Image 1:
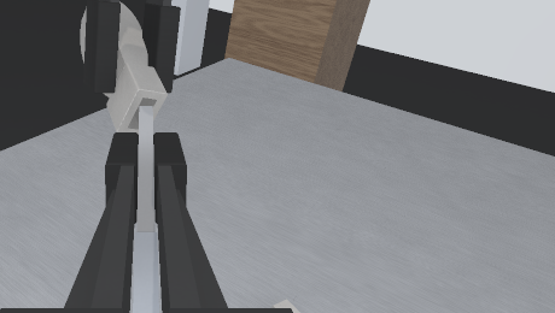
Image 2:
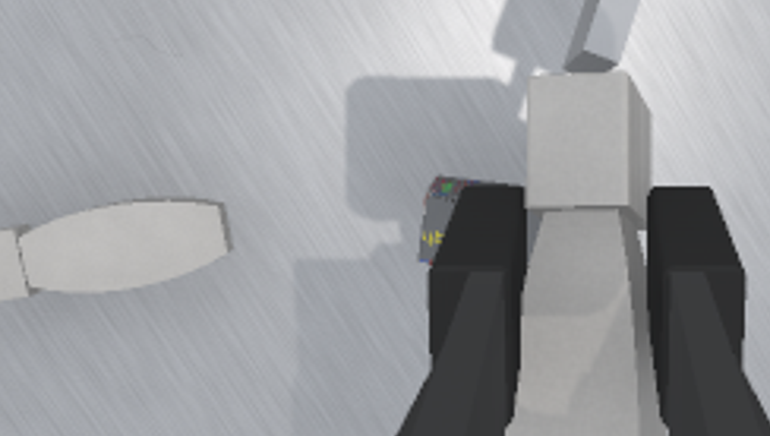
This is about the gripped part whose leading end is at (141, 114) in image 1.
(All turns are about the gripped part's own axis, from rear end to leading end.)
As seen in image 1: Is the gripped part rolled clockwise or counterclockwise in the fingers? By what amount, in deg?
11° clockwise
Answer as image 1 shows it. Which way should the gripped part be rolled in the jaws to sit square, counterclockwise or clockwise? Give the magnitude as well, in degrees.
11° counterclockwise
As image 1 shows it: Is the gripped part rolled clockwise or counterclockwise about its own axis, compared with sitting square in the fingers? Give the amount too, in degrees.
11° clockwise
